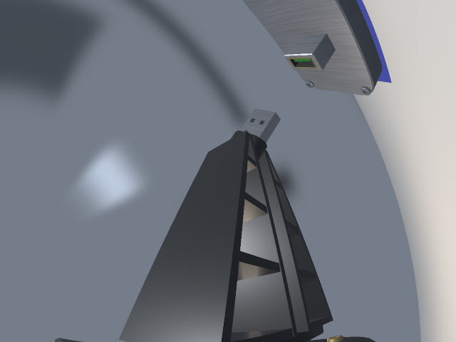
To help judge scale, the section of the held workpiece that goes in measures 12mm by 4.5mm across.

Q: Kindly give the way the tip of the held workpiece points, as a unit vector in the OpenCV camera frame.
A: [0.55, -0.83, 0.08]
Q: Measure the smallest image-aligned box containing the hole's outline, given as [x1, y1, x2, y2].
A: [289, 58, 315, 67]
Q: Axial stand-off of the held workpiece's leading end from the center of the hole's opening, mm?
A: 30.0 mm
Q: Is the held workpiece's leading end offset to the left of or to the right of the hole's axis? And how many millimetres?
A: right, 0.1 mm
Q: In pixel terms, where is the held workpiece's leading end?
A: [267, 113]
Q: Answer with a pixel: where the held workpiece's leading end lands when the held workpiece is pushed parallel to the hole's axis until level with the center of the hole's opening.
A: [303, 62]
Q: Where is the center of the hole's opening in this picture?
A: [302, 62]
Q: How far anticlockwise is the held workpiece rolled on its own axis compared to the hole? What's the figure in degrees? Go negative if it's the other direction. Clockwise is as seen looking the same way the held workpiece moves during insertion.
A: -4
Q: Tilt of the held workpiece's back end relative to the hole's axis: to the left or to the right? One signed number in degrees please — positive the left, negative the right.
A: -1
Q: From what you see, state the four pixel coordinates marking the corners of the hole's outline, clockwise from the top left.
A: [289, 59], [310, 58], [315, 67], [294, 66]
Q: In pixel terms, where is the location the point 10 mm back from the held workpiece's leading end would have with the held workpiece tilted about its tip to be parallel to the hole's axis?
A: [253, 133]
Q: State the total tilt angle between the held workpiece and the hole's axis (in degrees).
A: 3°
